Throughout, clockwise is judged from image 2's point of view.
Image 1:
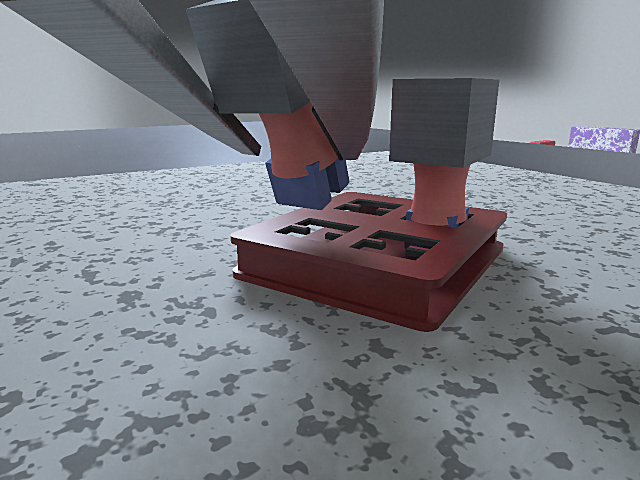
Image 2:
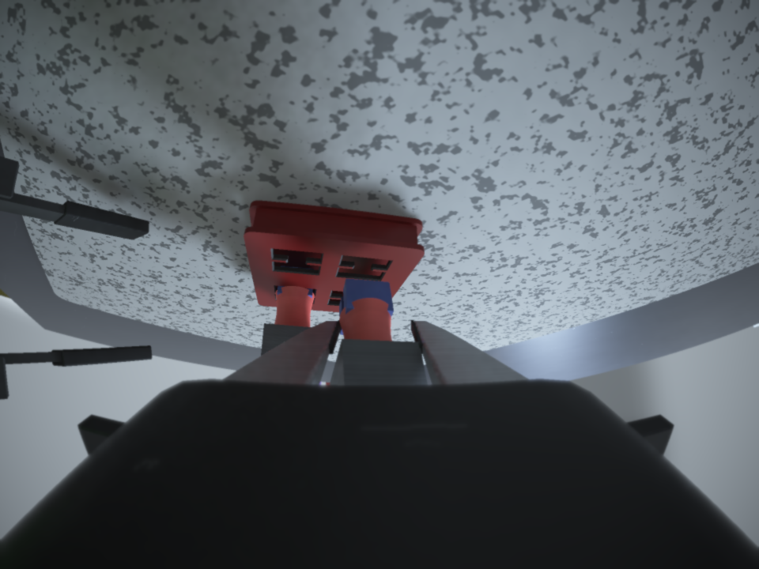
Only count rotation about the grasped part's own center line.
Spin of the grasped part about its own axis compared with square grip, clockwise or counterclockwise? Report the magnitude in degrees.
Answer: clockwise, 13°
